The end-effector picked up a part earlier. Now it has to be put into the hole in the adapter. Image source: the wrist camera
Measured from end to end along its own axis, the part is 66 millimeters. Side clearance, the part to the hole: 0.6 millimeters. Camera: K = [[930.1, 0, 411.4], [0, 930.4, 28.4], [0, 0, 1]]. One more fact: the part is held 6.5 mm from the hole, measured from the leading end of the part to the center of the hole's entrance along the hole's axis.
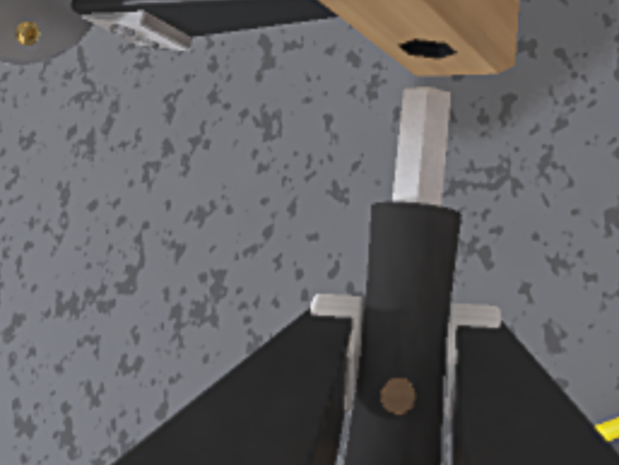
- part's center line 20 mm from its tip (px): (414, 230)
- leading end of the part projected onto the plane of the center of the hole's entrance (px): (431, 52)
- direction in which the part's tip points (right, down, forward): [0.10, -0.94, 0.34]
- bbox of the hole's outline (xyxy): [398, 39, 456, 58]
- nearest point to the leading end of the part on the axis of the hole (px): (423, 91)
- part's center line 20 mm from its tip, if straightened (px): (414, 230)
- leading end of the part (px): (427, 93)
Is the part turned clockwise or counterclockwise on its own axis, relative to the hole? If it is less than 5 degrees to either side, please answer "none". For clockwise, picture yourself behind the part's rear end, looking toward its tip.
clockwise
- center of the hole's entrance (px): (427, 49)
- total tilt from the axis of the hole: 0 degrees
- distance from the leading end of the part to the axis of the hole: 1 mm
